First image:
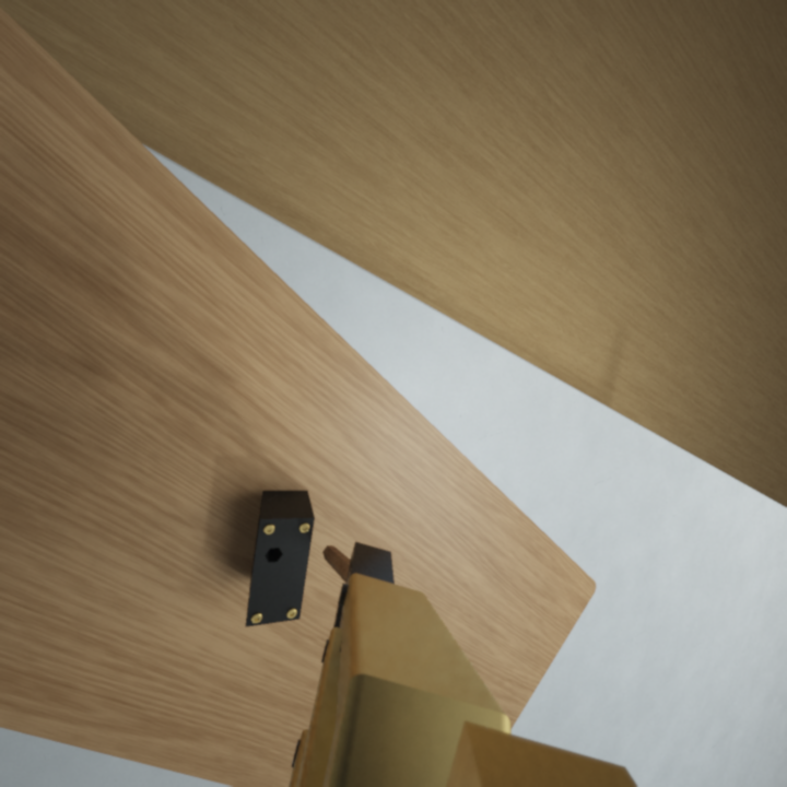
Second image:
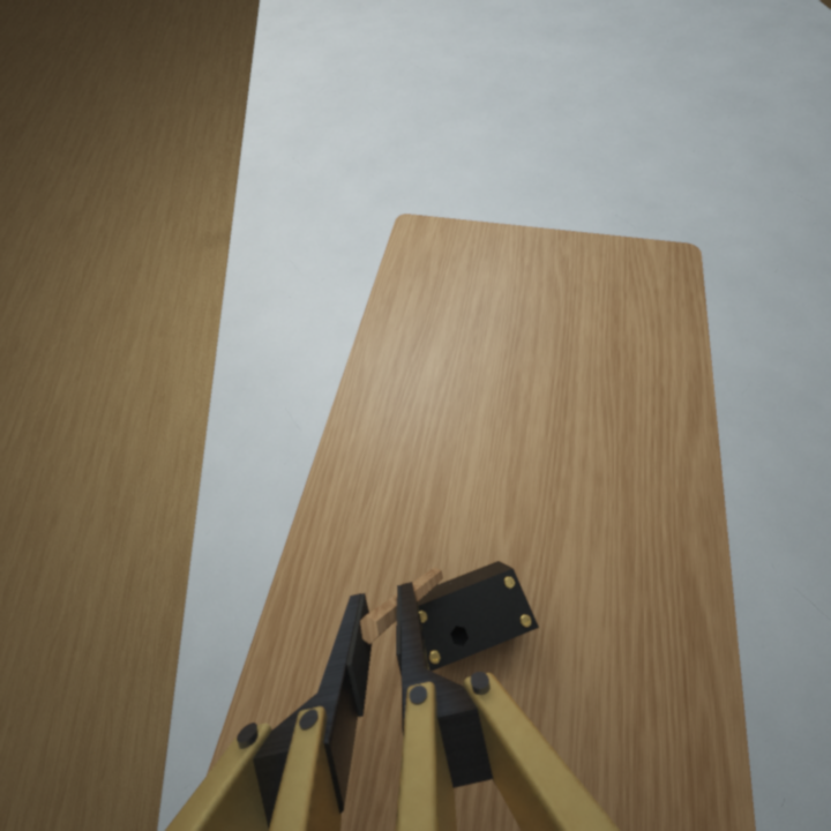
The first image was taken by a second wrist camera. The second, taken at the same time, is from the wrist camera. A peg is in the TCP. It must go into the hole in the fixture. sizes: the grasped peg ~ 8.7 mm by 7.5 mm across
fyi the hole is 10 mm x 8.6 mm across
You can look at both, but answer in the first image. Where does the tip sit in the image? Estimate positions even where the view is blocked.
(329, 552)
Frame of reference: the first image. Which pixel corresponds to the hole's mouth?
(273, 555)
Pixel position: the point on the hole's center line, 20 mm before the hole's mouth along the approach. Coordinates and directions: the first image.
(273, 579)
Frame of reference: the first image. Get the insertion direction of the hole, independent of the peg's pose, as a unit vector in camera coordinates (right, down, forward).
[-0.34, -0.10, 0.94]
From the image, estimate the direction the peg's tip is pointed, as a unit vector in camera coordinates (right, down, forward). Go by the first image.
[-0.40, 0.26, 0.88]
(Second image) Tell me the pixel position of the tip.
(436, 575)
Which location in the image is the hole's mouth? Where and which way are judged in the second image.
(459, 635)
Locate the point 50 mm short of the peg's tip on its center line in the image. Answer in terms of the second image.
(399, 604)
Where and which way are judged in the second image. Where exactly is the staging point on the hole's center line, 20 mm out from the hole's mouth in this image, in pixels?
(463, 650)
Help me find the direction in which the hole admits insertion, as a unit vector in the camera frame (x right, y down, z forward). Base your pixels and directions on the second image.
[0.08, 0.34, 0.94]
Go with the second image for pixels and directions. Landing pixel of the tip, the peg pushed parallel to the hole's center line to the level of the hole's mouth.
(436, 574)
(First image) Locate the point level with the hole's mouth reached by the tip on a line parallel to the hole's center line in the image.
(328, 549)
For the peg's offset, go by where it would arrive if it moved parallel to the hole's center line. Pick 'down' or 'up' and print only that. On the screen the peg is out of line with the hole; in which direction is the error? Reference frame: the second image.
up
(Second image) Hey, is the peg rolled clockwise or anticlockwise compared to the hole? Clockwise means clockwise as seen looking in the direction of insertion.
Clockwise
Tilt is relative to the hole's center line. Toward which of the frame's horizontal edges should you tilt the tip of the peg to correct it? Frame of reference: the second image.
Toward the bottom edge
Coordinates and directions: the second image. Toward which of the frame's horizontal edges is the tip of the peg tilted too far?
Toward the top edge
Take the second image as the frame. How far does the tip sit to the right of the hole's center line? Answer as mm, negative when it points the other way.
-11
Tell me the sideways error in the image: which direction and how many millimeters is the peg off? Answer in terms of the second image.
Left, 11 mm
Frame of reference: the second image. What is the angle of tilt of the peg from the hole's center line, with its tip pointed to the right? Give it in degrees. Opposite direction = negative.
20
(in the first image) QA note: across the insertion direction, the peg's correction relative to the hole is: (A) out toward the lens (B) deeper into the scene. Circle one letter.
A
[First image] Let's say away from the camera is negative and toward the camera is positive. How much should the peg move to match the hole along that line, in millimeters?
+7 mm
